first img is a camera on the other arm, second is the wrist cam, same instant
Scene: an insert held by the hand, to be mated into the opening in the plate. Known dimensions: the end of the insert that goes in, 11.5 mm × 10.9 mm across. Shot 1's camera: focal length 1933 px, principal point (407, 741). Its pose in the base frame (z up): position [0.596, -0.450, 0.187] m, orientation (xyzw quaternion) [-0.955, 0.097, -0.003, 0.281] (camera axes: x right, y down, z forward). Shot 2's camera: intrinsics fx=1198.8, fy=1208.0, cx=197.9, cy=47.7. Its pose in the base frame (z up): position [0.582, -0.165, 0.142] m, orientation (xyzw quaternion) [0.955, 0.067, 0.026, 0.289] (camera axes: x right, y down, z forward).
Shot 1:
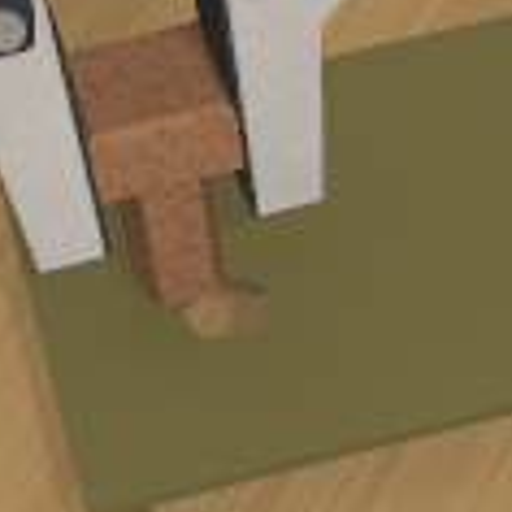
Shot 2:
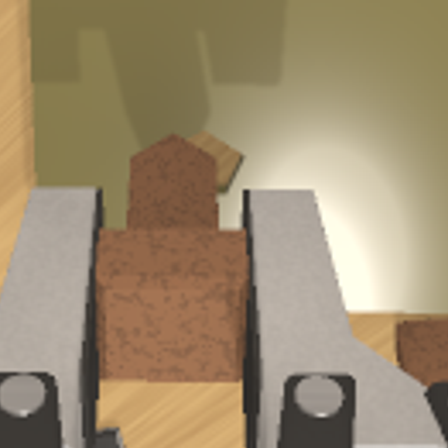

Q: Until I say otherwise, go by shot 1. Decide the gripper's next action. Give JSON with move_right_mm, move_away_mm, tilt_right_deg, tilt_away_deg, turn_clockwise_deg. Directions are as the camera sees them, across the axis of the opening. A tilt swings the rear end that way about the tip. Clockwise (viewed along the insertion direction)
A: {"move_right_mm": 4.3, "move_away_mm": -2.4, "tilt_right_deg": 0, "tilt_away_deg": 0, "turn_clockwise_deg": 1}
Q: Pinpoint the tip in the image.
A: (181, 274)
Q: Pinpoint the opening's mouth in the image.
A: (223, 306)
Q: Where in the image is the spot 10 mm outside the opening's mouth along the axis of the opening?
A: (212, 246)
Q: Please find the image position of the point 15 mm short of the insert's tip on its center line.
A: (163, 180)
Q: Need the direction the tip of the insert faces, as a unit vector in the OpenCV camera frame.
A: [0.05, 0.54, 0.84]
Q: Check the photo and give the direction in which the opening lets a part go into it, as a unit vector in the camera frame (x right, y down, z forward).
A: [0.05, 0.54, 0.84]
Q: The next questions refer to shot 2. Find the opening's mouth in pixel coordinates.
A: (202, 165)
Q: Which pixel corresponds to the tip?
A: (173, 168)
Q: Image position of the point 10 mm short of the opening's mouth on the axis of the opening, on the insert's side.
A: (203, 214)
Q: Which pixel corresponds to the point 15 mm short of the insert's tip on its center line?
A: (172, 246)
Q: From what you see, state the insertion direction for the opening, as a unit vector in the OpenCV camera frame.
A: [-0.01, -0.56, 0.83]
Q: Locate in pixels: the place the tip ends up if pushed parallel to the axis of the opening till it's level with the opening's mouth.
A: (173, 149)
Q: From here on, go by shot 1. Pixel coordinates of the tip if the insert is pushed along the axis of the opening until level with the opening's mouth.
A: (186, 299)
